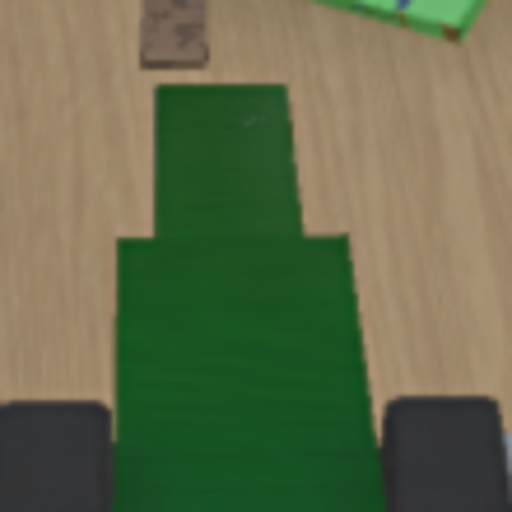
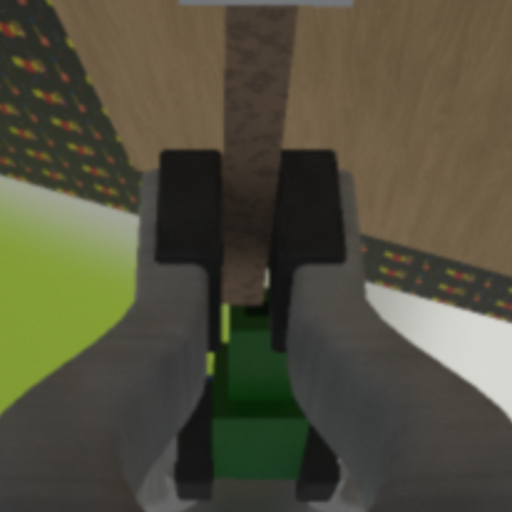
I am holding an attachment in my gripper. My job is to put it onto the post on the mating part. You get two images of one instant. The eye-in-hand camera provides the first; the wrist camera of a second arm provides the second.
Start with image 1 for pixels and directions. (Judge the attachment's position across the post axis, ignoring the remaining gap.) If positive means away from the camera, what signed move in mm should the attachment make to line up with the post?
-0.7 mm
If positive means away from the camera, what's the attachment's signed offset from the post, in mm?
+0.7 mm
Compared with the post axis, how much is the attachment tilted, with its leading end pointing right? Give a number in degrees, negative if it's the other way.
-1
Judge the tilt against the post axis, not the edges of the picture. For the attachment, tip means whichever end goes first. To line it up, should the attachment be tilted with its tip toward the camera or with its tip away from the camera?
Tilt it 9° with its tip toward the camera.
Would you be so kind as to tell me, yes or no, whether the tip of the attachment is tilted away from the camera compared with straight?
Yes
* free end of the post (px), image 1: (174, 65)
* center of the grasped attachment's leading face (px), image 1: (220, 119)
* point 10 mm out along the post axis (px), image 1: (174, 149)
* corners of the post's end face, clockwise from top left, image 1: (146, 60), (202, 60), (201, 70), (146, 69)
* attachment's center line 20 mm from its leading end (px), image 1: (229, 276)
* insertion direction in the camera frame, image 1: [-0.02, -0.81, 0.59]
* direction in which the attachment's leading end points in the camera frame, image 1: [-0.03, -0.71, 0.70]
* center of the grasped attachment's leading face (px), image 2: (266, 308)
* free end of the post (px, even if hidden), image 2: (241, 298)
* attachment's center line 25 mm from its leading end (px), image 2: (260, 382)
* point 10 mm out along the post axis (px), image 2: (239, 322)
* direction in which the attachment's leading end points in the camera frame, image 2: [-0.01, -0.56, -0.83]
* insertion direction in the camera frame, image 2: [0.00, -0.43, -0.90]
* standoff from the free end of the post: 5.9 mm
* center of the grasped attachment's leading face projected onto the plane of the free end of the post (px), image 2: (268, 293)
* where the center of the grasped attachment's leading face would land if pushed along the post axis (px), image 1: (219, 71)
